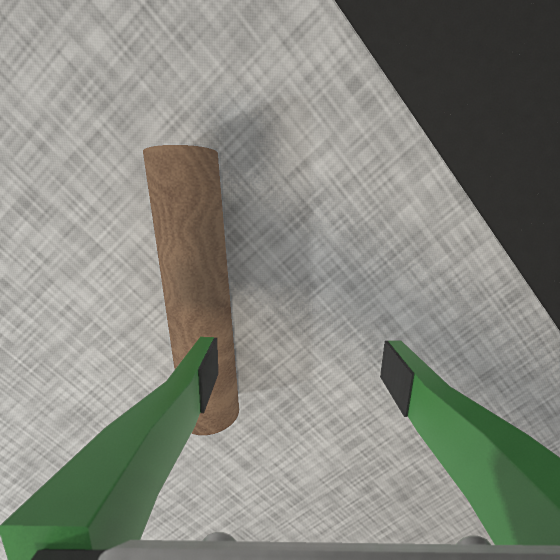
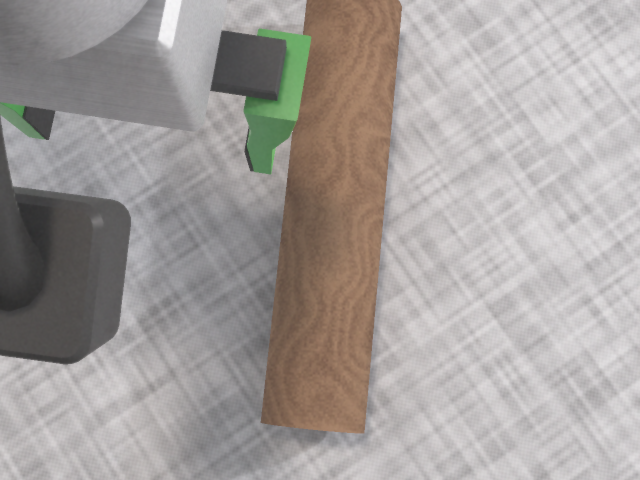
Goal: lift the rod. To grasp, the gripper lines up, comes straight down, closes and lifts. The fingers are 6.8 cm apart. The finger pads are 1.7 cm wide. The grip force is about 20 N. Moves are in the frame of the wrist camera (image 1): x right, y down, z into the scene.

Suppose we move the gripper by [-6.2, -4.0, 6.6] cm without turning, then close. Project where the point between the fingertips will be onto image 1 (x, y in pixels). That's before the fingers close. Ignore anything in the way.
[197, 268]

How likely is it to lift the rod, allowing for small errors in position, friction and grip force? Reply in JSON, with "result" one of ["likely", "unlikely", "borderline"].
{"result": "likely"}

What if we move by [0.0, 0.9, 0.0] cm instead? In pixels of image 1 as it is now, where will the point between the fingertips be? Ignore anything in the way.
[300, 378]

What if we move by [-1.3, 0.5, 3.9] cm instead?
[272, 346]

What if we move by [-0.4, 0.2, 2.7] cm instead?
[288, 346]

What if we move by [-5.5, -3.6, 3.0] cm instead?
[191, 271]
